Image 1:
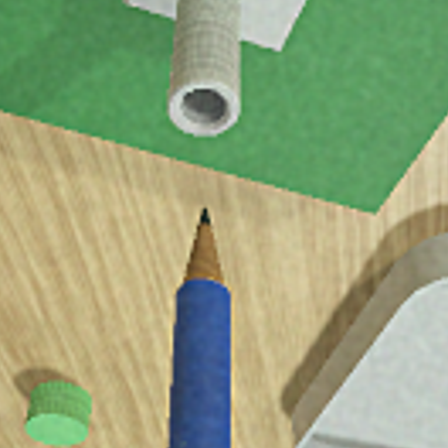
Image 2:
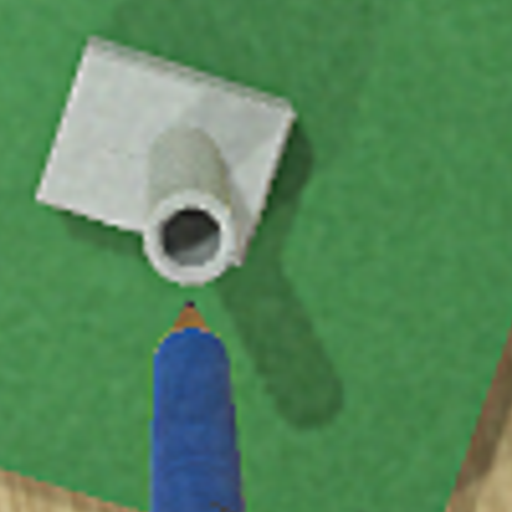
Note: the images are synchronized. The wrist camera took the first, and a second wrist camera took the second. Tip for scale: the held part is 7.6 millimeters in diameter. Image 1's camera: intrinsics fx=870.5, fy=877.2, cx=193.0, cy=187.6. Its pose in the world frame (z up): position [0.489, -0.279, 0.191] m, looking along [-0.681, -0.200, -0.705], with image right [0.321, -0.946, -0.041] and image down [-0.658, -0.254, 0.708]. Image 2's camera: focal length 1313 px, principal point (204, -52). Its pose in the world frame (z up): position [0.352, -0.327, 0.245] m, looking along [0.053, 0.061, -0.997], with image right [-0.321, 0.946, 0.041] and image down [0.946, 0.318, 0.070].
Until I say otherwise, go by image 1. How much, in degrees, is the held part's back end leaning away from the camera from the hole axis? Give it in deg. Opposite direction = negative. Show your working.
Leading end at (205, 209)
30 mm back along its center line: (200, 379)
If it were straight, that would be at (197, 383)
The difference has a component of 4.0 px towards the camera
At about 4.4 px/mm, that's 4.0 / 4.4 = 0.9 mm
Its back end leans asin(0.9 / 30) = 2° that way, so its leading end points away from the camera
So: -2

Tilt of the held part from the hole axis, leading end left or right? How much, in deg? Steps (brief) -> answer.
Leading end at (205, 209)
30 mm back along its center line: (200, 379)
If it were straight, that would be at (197, 383)
The difference has a component of 3.2 px right
At about 7.96 px/mm, that's 3.2 / 7.96 = 0.4 mm
Its back end leans asin(0.4 / 30) = 1° that way, so its leading end points left
So: Left, 1 deg

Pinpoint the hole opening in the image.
(203, 109)

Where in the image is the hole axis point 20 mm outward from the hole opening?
(199, 194)

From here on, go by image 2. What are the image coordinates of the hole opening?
(191, 239)

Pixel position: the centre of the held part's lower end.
(189, 302)

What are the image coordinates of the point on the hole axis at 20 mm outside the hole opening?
(197, 289)

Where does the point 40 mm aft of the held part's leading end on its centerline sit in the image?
(196, 481)

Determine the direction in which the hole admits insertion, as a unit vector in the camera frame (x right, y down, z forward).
[-0.04, -0.07, 1.00]

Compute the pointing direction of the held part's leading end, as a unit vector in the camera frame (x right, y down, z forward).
[-0.03, -0.10, 0.99]

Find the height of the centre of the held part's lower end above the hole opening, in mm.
23.4 mm

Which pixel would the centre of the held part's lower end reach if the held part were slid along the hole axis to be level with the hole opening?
(183, 241)

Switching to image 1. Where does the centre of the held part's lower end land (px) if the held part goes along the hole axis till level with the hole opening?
(209, 108)
